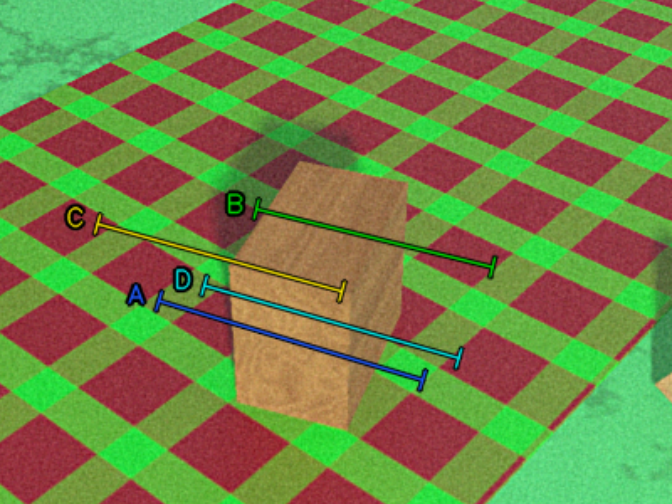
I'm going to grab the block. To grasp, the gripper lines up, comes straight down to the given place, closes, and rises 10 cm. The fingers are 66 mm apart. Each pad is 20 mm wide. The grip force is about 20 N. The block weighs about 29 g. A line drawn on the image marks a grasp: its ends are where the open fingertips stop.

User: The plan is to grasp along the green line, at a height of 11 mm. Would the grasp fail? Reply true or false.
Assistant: true
